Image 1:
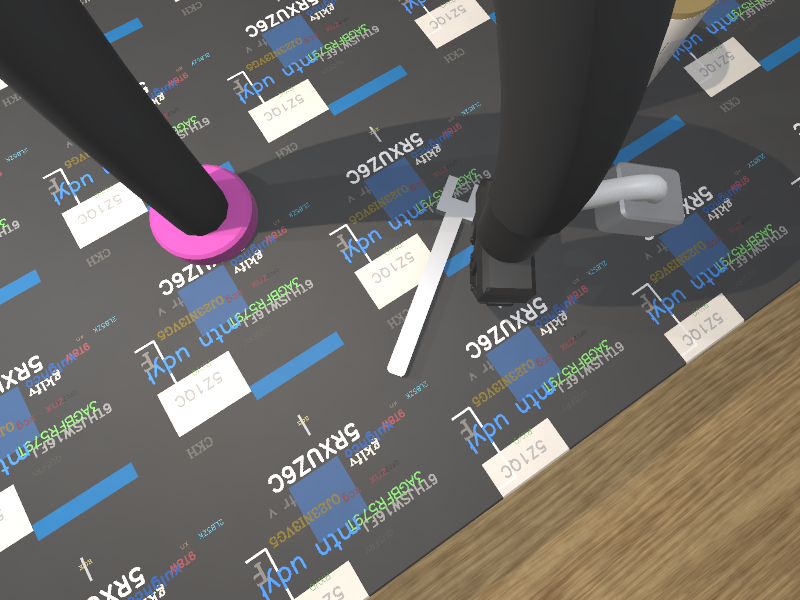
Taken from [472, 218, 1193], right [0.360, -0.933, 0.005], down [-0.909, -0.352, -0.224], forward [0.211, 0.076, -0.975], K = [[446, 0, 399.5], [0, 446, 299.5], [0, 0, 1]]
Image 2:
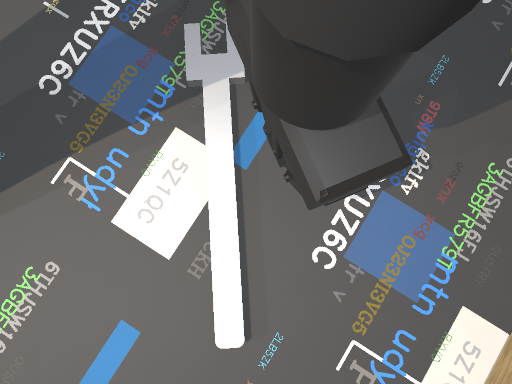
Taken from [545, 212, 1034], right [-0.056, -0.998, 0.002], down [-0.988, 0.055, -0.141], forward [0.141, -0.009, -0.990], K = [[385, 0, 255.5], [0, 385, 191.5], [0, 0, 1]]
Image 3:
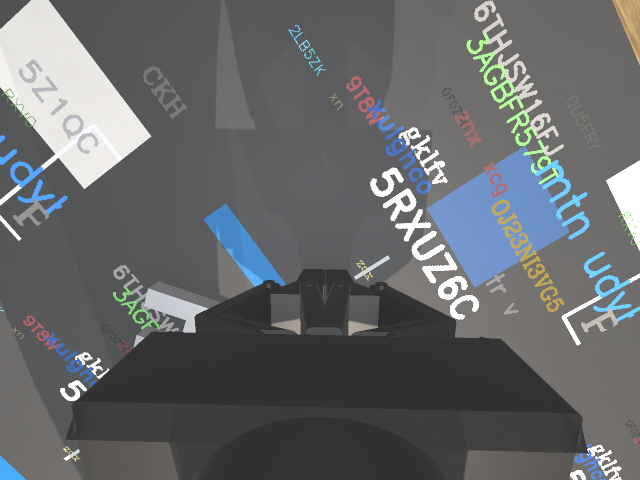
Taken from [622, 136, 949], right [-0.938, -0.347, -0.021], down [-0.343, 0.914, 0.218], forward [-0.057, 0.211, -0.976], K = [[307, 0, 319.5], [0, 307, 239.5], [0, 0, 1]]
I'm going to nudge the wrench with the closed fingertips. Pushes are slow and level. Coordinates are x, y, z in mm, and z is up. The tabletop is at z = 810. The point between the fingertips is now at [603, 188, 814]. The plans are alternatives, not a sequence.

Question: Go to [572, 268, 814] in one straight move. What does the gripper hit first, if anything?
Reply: The wrench

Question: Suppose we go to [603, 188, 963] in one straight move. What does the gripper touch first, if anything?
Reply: Nothing

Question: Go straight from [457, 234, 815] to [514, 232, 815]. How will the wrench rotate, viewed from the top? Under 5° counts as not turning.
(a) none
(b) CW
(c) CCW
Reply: a

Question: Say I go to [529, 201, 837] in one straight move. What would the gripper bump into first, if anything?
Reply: Nothing

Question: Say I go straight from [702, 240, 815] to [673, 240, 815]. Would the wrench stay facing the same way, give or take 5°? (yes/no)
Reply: yes

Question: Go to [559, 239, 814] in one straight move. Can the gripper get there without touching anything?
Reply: No.
